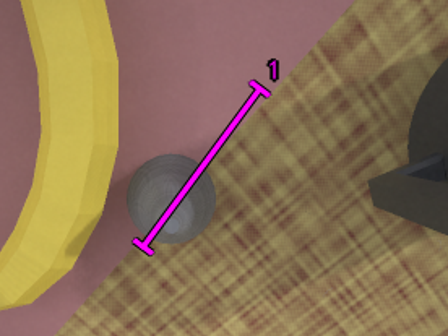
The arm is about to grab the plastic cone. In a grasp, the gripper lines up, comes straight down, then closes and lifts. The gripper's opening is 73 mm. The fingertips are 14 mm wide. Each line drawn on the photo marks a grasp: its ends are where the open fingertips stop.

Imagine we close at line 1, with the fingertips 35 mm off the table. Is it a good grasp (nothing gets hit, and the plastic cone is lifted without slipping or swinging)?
Yes
